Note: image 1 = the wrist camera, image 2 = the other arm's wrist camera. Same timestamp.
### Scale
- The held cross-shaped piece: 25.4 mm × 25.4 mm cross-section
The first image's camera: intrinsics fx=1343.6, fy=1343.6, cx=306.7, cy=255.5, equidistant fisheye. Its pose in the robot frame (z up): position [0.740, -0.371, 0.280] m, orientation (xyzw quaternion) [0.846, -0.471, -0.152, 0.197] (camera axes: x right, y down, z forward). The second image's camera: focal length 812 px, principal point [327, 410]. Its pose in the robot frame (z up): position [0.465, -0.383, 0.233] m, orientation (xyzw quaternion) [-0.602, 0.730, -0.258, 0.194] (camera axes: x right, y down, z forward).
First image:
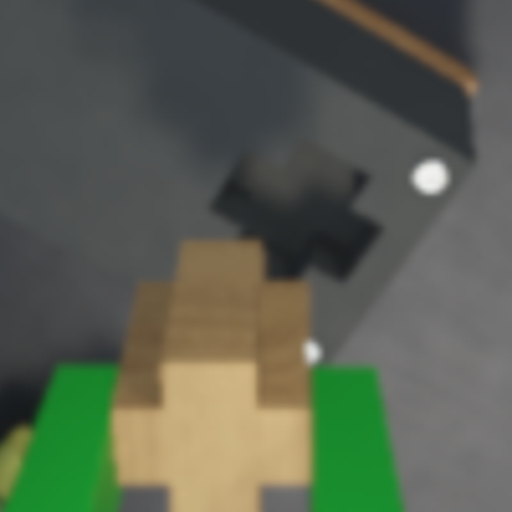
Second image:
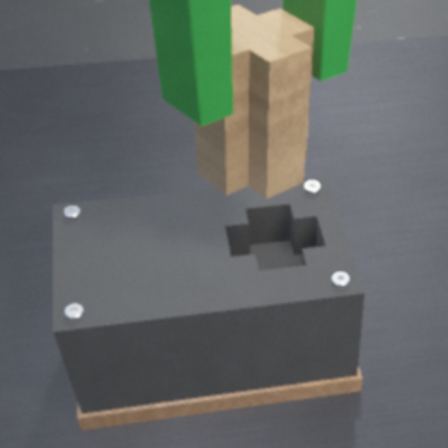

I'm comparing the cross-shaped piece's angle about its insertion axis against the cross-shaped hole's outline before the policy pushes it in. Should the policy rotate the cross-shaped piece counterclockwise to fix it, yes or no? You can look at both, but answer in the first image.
No.
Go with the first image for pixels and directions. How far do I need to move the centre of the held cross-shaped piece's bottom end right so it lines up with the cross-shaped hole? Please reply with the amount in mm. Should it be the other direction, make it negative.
7.9
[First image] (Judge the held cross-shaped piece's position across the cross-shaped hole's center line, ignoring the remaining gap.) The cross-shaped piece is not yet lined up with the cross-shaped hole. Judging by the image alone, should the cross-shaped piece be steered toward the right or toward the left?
Toward the right
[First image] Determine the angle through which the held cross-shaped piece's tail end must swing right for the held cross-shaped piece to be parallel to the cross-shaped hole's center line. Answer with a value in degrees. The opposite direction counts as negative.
-4
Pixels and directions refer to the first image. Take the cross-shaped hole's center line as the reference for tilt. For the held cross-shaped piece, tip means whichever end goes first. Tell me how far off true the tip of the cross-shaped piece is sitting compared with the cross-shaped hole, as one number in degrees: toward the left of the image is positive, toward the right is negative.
4°
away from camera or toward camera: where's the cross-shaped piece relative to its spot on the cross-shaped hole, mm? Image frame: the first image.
away from camera, 3.9 mm
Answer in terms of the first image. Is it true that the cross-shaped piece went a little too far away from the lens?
Yes
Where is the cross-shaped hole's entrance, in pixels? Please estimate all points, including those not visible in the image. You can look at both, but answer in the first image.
[296, 218]
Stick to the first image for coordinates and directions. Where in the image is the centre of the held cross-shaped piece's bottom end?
[224, 315]
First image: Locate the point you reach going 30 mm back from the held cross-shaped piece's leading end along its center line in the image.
[213, 430]
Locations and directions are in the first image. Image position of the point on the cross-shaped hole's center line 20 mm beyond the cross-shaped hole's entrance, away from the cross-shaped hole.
[285, 276]
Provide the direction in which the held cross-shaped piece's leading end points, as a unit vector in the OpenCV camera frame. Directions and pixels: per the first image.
[0.00, -0.47, 0.88]
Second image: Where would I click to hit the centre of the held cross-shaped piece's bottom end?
[252, 166]
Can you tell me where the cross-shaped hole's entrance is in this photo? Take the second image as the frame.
[275, 236]
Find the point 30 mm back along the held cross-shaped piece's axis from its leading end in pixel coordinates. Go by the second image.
[253, 48]
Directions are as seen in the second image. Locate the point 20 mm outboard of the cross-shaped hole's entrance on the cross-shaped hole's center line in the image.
[273, 177]
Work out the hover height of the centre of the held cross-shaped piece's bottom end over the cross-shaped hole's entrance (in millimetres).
28.5 mm
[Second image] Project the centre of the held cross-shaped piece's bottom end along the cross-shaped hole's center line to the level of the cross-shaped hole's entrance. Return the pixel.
[257, 253]
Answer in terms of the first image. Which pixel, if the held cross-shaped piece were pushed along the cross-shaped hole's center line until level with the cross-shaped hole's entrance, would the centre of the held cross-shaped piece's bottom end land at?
[245, 229]
